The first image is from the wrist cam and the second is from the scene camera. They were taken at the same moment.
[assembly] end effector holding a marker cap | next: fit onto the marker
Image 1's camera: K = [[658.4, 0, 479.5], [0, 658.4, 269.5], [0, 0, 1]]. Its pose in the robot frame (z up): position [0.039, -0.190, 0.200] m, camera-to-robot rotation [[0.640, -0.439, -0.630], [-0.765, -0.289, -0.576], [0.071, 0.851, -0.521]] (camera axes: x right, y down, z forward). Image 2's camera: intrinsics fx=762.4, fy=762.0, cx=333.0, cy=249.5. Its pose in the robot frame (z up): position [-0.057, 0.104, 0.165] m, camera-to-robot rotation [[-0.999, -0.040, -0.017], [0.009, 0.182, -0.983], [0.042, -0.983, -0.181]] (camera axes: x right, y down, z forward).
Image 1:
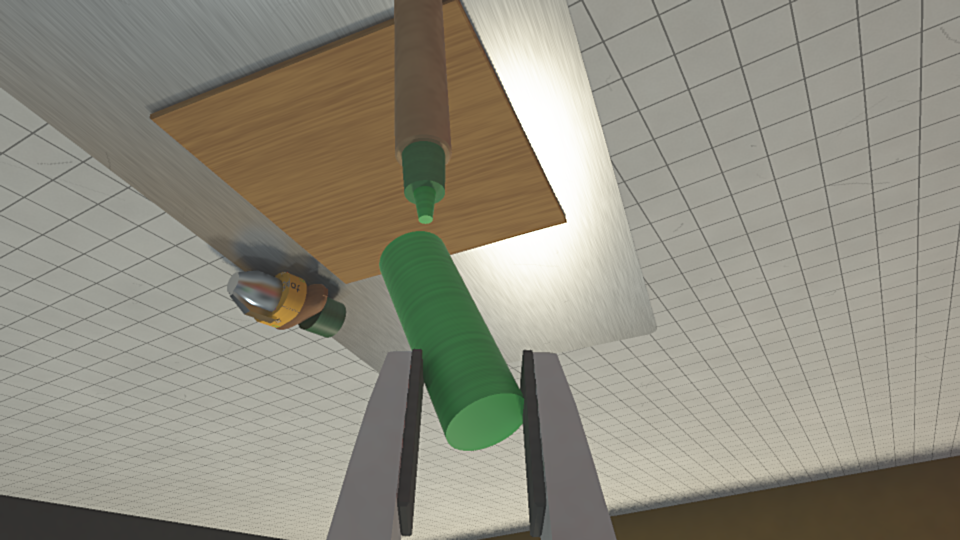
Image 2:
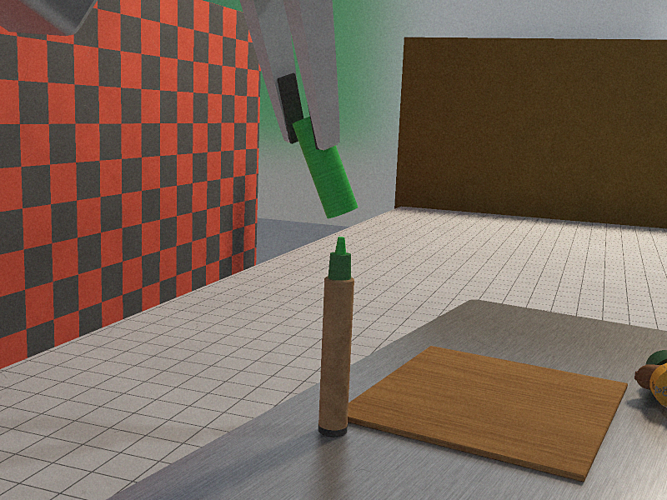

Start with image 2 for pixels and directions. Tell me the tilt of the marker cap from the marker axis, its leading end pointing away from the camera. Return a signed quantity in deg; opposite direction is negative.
-3

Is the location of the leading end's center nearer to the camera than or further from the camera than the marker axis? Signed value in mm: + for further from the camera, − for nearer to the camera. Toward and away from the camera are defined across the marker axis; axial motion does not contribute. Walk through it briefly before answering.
Image 2: leading end at (342, 213), marker at (341, 237)
Image 1: leading end at (412, 258), marker at (425, 219)
Let g be the gap along the axis, d the offset away from image 2's camera, and s the offset to the right in image 2
s ≈ 0.2 mm
In image 2 it looks 11.9 mm out along the axis: 0.99 g + 0.16 d = 11.9
In image 1 it looks -3.3 mm across the axis (right is positive): 0.78 d - 0.62 s = -3.3
Solving: g = 12.7 mm, d = -4.1 mm
Answer: -4.1

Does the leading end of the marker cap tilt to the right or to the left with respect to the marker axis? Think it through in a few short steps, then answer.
Leading end at (342, 213)
30 mm back along its center line: (321, 155)
If it were straight, that would be at (345, 151)
The difference has a component of 23.9 px to the left
At about 2.07 px/mm, that's 23.9 / 2.07 = 11.5 mm
Its rear end leans asin(11.5 / 30) = 23° that way, so its leading end points to the right
Answer: Right
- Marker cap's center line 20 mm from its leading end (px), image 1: (439, 316)
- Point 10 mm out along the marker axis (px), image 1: (426, 253)
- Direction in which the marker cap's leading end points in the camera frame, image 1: [-0.35, -0.63, 0.69]
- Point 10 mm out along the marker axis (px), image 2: (342, 217)
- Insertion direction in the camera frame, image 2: [-0.04, 0.98, 0.18]
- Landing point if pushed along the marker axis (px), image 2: (341, 238)
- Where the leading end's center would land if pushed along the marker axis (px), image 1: (411, 214)

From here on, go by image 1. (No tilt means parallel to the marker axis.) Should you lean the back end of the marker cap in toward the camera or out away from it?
away

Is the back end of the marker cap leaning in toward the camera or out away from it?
toward

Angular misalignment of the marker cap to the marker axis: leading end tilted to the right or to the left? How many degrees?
16° left
